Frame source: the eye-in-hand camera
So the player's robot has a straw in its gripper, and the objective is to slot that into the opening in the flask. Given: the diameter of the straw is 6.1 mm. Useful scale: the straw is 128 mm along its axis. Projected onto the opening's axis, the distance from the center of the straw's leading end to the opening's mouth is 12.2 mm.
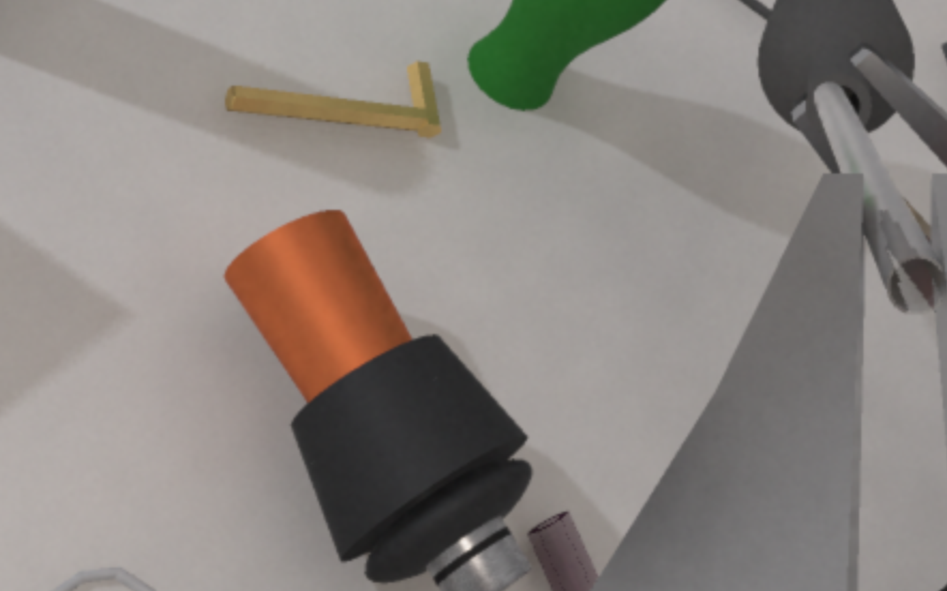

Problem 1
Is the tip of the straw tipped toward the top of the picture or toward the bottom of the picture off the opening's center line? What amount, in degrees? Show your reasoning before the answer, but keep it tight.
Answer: Tip at (829, 97)
50 mm back along its center line: (850, 143)
If it were straight, that would be at (829, 153)
The difference has a component of 9.7 px toward the top of the picture
At about 6.24 px/mm, that's 9.7 / 6.24 = 1.6 mm
Its back end leans asin(1.6 / 50) = 2° that way, so its tip points toward the bottom of the picture
Answer: Down, 2°

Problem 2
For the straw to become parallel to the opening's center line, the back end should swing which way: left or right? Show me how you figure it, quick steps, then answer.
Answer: Tip at (829, 97)
50 mm back along its center line: (850, 143)
If it were straight, that would be at (829, 153)
The difference has a component of 20.8 px right
At about 6.38 px/mm, that's 20.8 / 6.38 = 3.3 mm
Its back end leans asin(3.3 / 50) = 4° that way, so its tip points left
Answer: Left

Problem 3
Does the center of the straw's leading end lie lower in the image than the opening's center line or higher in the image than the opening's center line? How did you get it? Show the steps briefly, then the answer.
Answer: Tip at (829, 97), opening at (838, 106)
Gap along the axis ≈ 12.2 mm
Pushed straight in, it lands at (829, 87)
Its miss has a component of 19.2 px toward the top of the picture
Scale that way ≈ 4.82 px/mm
Offset = 19.2 / 4.82 = 4.0 mm
Answer: Higher

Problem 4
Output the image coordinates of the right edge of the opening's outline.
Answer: (860, 106)
